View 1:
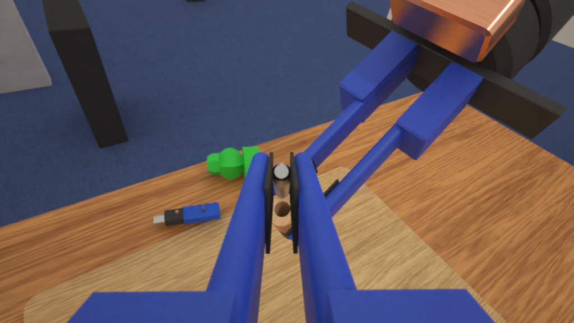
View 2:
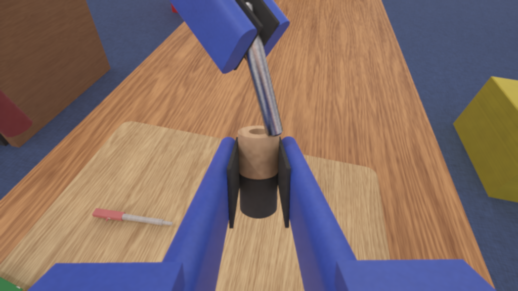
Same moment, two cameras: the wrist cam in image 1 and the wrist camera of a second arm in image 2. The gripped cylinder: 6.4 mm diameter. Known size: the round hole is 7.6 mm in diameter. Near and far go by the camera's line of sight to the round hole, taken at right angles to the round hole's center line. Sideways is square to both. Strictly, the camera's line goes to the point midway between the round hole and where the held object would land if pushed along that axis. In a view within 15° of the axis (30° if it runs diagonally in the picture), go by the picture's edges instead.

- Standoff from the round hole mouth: 0.7 mm
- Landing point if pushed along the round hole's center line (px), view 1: [282, 192]
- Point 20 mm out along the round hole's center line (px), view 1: [273, 195]
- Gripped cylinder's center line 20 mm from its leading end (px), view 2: [261, 79]
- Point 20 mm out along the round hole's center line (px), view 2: [258, 77]
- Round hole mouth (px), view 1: [282, 209]
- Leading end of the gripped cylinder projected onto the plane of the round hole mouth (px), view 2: [275, 136]
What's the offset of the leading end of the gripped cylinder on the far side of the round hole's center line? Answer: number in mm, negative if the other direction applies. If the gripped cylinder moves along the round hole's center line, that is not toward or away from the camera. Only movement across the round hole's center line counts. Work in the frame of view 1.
7.1
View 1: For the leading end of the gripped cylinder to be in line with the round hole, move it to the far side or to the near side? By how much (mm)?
7.1 mm to the near side
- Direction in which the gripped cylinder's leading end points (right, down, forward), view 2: [0.25, 0.91, 0.34]
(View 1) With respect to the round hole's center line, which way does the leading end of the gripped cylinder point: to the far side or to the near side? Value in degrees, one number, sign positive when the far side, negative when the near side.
14
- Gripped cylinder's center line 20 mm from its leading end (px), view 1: [281, 184]
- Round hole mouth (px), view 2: [258, 131]
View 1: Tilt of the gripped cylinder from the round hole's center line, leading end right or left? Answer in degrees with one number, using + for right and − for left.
-4
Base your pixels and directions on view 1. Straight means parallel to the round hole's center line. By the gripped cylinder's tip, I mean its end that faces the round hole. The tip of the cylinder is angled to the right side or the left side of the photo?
It is angled to the left side.
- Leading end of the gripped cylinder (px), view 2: [275, 134]
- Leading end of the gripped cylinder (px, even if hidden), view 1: [282, 192]
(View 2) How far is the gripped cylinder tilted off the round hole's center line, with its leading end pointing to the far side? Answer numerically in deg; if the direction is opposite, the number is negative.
0
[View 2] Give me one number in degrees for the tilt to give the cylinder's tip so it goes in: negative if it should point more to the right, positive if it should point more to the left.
+15°
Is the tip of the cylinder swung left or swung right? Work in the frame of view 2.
It's swung right.
